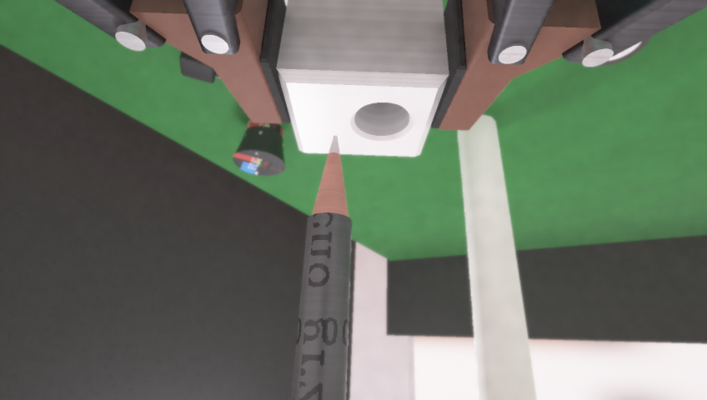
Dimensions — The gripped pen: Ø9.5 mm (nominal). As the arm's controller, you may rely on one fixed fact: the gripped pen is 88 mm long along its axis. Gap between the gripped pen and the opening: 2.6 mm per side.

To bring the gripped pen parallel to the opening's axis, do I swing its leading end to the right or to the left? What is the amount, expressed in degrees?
0°

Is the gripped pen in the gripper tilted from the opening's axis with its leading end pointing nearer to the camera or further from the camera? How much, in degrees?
0°

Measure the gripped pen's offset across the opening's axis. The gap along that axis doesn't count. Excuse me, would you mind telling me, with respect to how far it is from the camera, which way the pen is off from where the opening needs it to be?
Too near the camera

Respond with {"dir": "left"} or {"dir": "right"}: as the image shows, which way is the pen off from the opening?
{"dir": "left"}

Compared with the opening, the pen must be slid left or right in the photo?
Right
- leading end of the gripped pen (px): [335, 136]
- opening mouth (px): [381, 123]
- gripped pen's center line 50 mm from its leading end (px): [320, 368]
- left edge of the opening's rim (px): [353, 122]
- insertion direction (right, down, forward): [0.04, -0.92, 0.39]
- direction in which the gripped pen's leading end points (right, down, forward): [0.03, -0.92, 0.39]
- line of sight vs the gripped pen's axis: 56°
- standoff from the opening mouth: 8.1 mm
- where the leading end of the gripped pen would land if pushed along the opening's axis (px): [337, 108]
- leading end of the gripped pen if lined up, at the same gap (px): [381, 149]
